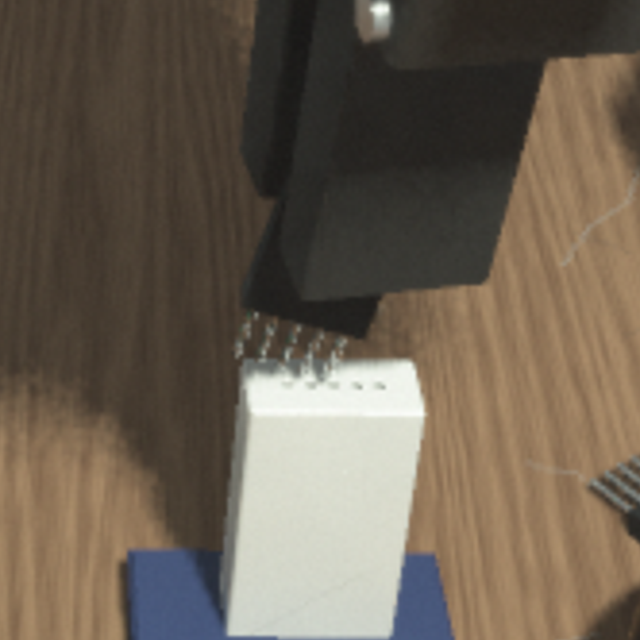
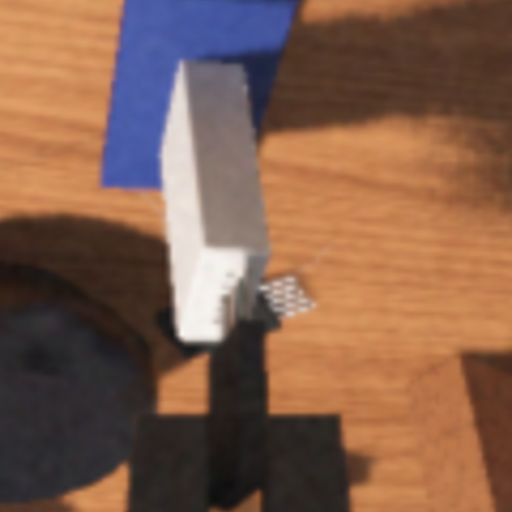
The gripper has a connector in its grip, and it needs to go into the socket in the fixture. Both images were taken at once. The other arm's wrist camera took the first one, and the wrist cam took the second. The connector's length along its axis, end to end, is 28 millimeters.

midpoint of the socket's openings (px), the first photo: [333, 384]
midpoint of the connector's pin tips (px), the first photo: [280, 364]
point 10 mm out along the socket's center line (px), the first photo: [342, 311]
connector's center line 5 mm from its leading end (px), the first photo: [294, 331]
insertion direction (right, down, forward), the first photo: [-0.06, 0.88, 0.47]
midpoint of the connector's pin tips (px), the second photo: [235, 286]
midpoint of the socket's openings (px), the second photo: [223, 299]
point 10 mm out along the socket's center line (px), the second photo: [231, 361]
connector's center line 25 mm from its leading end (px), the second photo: [236, 474]
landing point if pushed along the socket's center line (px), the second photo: [233, 270]
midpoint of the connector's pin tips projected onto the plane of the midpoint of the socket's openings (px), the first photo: [278, 382]
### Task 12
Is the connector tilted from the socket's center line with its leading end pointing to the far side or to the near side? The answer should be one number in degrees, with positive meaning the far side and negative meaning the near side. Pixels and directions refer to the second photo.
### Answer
-11
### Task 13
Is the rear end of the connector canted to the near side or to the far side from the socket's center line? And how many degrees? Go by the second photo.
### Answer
far side, 11°
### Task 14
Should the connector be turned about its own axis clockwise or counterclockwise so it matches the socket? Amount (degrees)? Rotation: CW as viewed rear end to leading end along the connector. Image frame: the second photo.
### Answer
counterclockwise, 6°
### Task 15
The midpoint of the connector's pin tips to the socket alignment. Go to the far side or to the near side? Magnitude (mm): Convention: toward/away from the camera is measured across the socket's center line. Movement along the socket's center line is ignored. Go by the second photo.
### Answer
far side, 5.7 mm
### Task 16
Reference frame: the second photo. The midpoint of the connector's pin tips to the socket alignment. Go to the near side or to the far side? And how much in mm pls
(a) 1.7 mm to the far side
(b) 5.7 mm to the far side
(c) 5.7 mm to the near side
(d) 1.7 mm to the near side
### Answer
b
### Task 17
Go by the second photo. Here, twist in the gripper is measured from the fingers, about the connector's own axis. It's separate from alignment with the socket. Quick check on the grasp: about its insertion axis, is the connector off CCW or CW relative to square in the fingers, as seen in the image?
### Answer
CW
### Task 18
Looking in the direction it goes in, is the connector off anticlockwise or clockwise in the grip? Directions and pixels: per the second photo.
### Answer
clockwise
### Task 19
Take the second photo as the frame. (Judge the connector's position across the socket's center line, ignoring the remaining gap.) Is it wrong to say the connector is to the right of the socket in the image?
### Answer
No
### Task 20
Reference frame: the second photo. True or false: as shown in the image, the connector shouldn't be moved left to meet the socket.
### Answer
False
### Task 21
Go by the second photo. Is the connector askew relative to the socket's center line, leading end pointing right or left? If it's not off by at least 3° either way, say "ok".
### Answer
right
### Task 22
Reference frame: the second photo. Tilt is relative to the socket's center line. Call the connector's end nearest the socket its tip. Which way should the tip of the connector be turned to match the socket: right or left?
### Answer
Left
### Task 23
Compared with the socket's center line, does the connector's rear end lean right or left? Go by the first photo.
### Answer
right
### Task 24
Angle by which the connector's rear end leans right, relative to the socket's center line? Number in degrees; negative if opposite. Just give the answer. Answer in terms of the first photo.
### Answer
13
